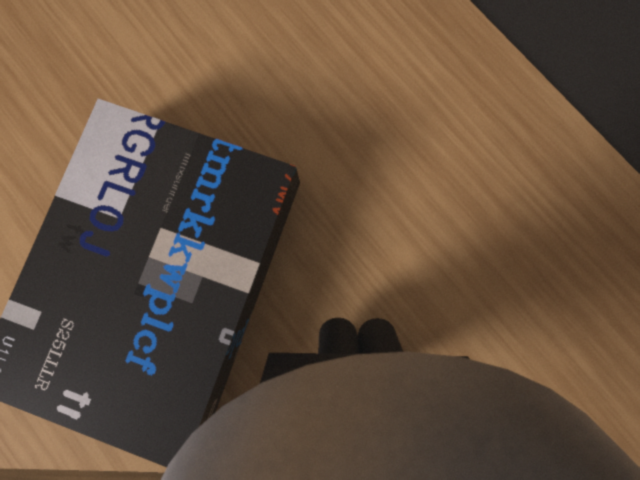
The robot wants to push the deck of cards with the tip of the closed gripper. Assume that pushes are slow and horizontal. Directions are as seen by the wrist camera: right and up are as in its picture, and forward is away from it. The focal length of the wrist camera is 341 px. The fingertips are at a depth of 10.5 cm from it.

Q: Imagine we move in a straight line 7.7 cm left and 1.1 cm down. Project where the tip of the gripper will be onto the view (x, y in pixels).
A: [108, 382]

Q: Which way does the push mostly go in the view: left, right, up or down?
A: left

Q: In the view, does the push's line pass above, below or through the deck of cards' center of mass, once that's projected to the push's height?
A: Below it

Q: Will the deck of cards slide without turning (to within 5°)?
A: No.
